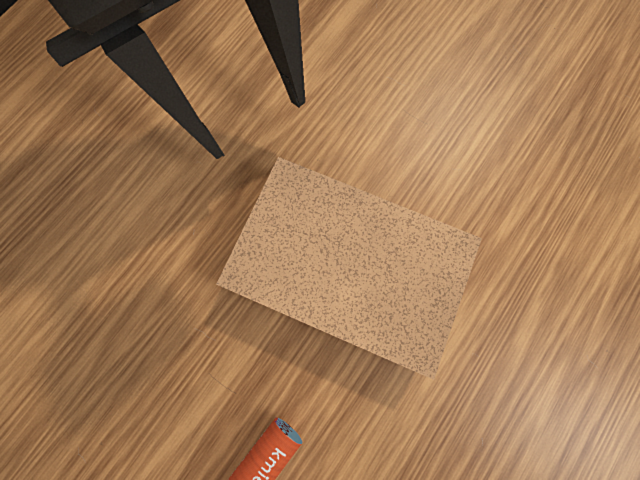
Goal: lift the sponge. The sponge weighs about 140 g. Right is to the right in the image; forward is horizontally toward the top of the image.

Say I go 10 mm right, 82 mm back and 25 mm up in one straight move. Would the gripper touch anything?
No
